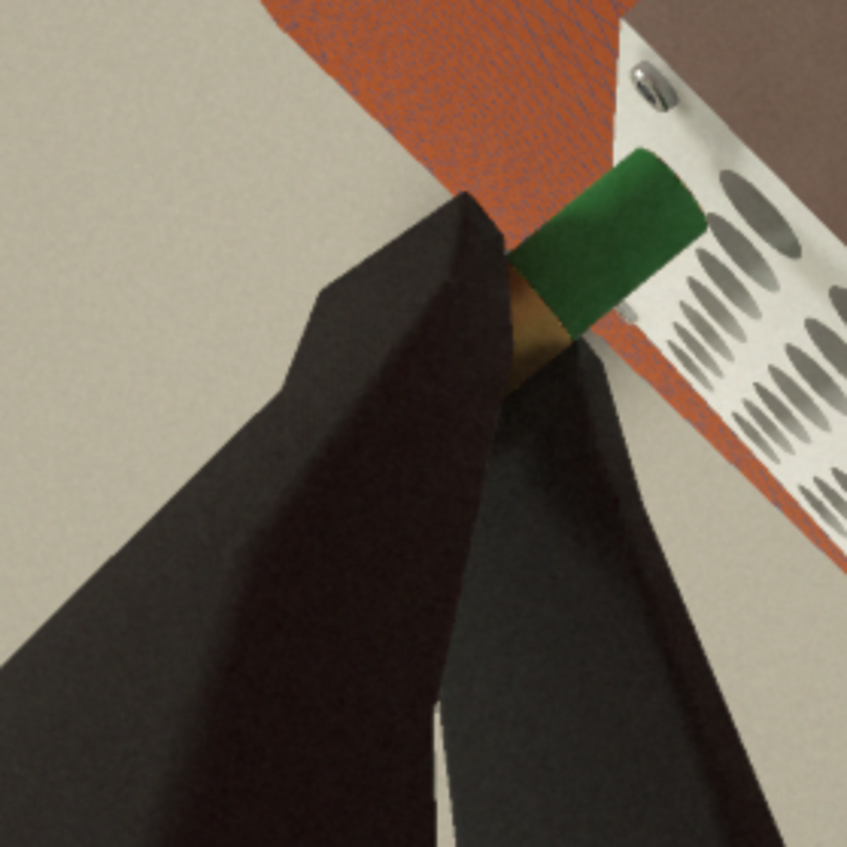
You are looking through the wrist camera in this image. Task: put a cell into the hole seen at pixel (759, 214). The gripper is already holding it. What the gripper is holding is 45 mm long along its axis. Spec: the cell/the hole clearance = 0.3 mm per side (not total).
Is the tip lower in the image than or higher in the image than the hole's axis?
Higher
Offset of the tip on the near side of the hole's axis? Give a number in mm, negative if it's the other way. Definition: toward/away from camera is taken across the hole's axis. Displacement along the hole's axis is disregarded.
-1.3
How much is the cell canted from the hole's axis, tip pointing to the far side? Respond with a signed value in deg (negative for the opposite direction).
-2
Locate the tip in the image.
(674, 187)
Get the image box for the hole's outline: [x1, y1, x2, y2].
[719, 169, 801, 259]
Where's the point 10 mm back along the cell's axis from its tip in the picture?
(594, 253)
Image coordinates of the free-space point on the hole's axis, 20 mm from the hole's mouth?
(600, 351)
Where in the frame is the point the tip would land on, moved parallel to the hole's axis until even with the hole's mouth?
(706, 160)
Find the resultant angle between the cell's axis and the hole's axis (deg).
2
